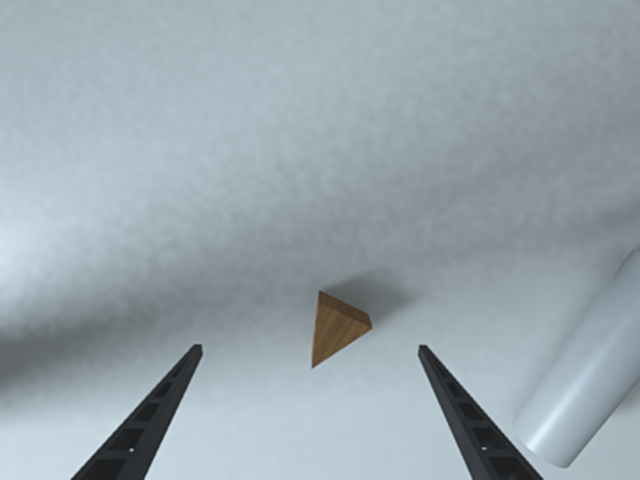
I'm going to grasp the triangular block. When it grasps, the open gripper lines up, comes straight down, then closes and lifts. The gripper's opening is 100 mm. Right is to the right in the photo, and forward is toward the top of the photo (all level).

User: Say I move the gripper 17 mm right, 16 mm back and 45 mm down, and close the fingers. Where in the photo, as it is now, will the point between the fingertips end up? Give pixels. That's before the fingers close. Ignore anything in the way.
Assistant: [340, 324]

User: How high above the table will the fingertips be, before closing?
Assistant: 10 mm

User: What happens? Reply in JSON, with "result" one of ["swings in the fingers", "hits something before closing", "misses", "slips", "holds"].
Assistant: {"result": "holds"}
